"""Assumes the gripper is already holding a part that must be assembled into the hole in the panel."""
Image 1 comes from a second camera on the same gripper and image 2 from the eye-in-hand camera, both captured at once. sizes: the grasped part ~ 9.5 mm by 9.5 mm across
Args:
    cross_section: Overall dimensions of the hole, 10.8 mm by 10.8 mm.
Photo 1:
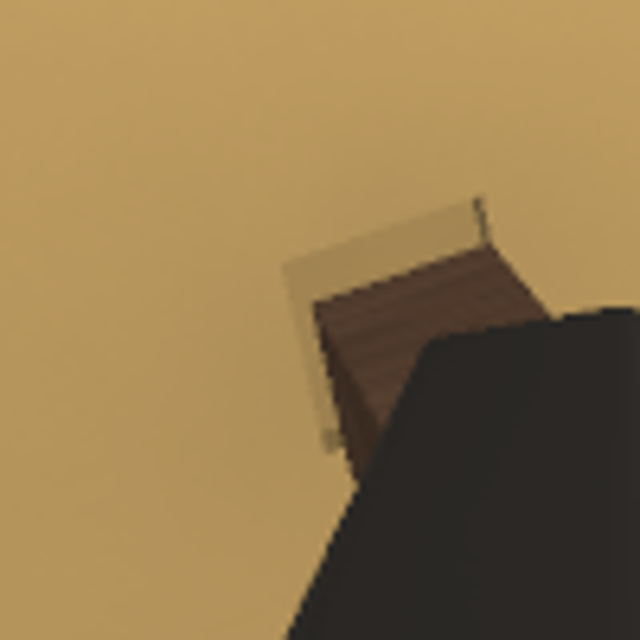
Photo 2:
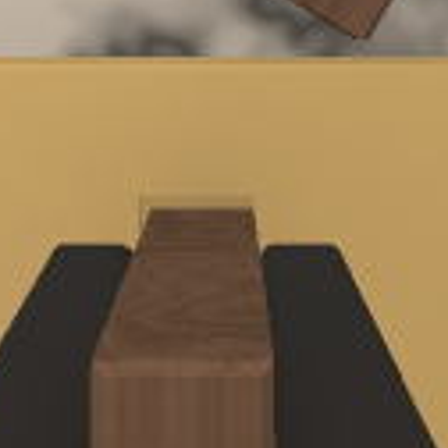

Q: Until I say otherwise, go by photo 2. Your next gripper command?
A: It's lined up and straight, so slide it straight in.
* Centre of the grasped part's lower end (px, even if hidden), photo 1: (417, 352)
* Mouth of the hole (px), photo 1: (403, 324)
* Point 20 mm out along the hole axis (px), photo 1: (525, 504)
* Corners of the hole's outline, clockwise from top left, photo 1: (280, 263), (481, 195), (521, 382), (325, 454)
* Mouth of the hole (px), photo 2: (197, 254)
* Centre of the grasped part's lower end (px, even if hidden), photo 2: (202, 259)
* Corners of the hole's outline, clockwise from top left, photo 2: (141, 194), (254, 194), (255, 314), (139, 314)
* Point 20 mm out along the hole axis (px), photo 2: (192, 300)
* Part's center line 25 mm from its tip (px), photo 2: (195, 324)
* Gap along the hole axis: 2.5 mm
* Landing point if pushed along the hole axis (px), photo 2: (203, 255)
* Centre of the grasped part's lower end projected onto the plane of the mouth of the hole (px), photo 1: (404, 333)
